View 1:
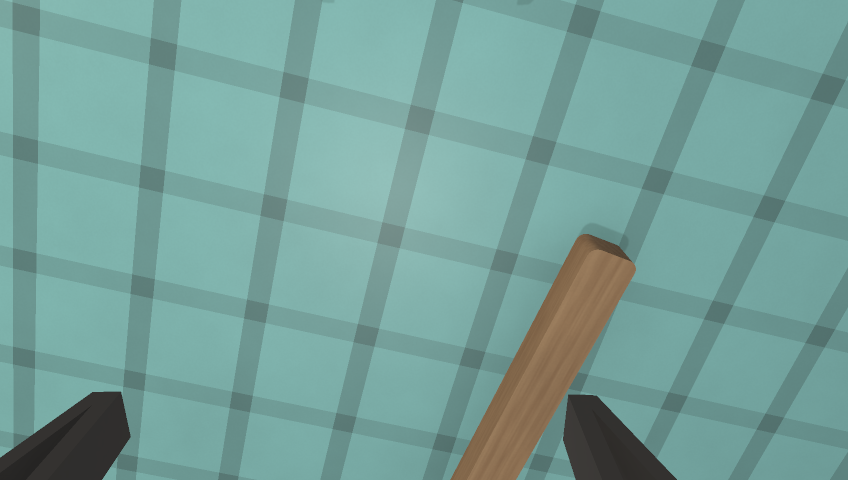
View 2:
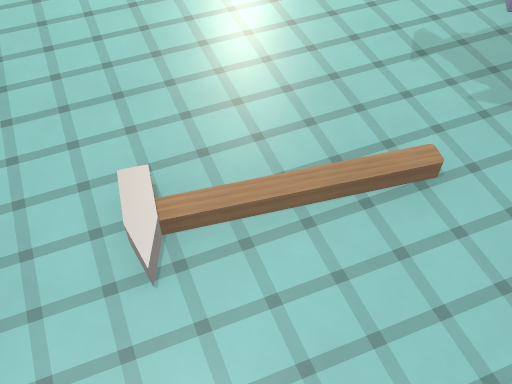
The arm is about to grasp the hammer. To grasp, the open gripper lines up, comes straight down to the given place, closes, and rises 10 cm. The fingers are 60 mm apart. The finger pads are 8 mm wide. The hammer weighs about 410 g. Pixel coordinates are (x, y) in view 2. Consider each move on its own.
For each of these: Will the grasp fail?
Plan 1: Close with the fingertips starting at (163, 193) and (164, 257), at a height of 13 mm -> No.
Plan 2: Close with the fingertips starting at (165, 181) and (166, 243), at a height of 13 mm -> No.
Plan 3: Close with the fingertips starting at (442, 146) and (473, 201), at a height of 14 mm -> Yes.
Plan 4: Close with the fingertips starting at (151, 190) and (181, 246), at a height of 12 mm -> Yes.
